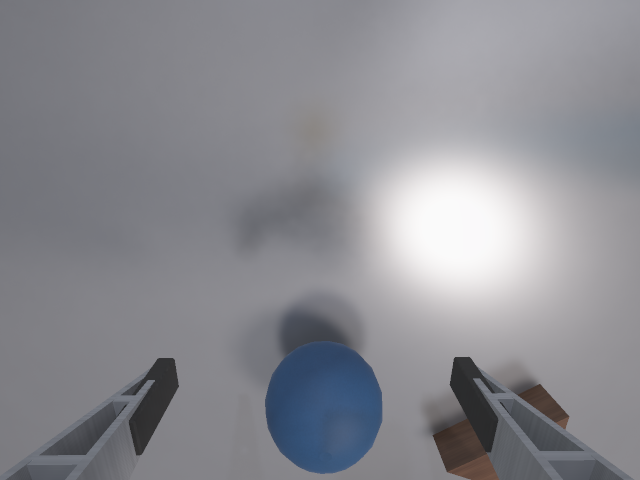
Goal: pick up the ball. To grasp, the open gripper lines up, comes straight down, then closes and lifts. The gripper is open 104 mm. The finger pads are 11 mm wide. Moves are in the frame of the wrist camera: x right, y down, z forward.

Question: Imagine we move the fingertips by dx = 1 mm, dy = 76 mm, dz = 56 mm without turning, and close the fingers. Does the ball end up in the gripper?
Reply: No.

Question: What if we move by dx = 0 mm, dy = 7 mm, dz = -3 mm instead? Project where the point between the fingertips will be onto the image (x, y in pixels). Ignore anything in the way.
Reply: [315, 392]

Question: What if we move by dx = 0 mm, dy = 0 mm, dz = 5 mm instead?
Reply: [315, 366]

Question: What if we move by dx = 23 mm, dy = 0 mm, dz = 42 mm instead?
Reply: [361, 338]
